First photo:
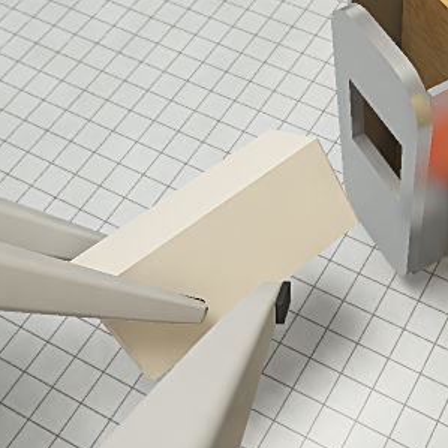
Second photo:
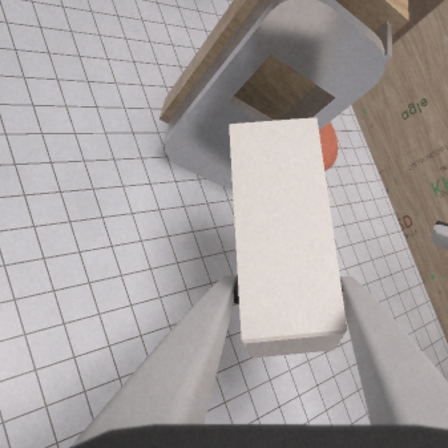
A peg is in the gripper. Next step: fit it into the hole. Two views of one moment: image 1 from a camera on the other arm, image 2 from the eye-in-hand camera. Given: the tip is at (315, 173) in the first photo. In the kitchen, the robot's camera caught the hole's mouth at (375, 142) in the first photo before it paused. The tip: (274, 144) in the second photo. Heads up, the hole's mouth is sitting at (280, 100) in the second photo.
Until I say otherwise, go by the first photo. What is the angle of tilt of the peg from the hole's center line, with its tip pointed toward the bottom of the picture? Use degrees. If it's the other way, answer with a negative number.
-8

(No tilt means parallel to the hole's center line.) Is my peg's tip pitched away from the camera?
Yes.

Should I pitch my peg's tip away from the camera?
No.

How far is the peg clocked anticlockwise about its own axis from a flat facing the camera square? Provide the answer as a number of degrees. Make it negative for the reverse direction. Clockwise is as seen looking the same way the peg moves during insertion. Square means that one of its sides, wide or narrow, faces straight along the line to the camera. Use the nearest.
-23
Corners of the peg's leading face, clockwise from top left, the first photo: (274, 130), (318, 139), (358, 218), (313, 202)
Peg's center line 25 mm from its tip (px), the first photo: (264, 209)
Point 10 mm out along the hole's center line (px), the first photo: (353, 152)
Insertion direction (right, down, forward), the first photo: [0.85, -0.46, 0.25]
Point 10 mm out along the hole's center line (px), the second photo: (278, 115)
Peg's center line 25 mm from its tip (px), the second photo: (278, 191)
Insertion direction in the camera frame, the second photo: [0.08, -0.89, 0.44]
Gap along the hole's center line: 27.0 mm
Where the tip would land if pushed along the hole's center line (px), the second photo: (279, 101)
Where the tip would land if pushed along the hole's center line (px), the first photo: (375, 143)
